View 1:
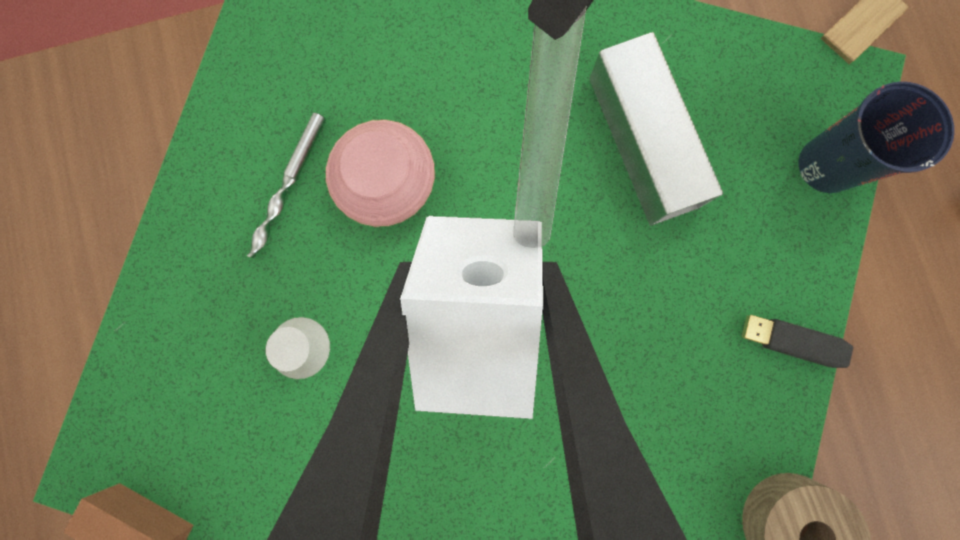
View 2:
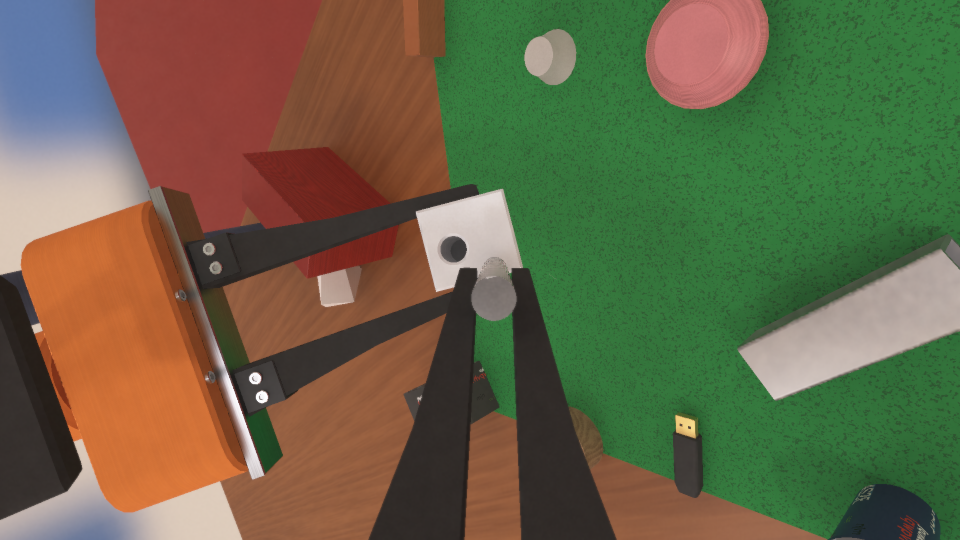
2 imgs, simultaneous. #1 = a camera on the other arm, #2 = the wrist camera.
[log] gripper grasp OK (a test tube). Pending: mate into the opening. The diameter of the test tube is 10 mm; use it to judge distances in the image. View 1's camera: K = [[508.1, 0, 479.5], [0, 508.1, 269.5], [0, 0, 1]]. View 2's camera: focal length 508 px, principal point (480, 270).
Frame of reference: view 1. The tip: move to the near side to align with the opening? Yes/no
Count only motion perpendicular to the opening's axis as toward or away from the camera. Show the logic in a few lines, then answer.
Tip at (531, 238), opening at (482, 270)
Gap along the axis ≈ 0.8 mm
Pushed straight in, it lands at (530, 240)
Its miss has a component of 31.1 px to the far side
Scale that way ≈ 2.25 px/mm
Offset = 31.1 / 2.25 = 13.8 mm
So: yes

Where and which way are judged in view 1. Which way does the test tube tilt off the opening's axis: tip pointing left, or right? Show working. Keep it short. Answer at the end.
Tip at (531, 238)
30 mm back along its center line: (544, 132)
If it were straight, that would be at (538, 132)
The difference has a component of 6.8 px right
At about 4.29 px/mm, that's 6.8 / 4.29 = 1.6 mm
Its back end leans asin(1.6 / 30) = 3° that way, so its tip points left
So: left

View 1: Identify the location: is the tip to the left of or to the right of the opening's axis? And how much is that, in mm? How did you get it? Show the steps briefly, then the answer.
Tip at (531, 238), opening at (482, 270)
Gap along the axis ≈ 0.8 mm
Pushed straight in, it lands at (530, 240)
Its miss has a component of 47.1 px right
Scale that way ≈ 3.83 px/mm
Offset = 47.1 / 3.83 = 12.3 mm
So: right, 12.3 mm
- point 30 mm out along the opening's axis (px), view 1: (482, 159)
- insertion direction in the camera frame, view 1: [0.01, 0.79, 0.61]
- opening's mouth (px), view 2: (453, 249)
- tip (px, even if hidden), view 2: (494, 269)
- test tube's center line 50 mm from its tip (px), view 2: (494, 281)
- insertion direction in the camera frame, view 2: [0.05, -0.02, 1.00]
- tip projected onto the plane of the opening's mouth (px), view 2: (494, 269)
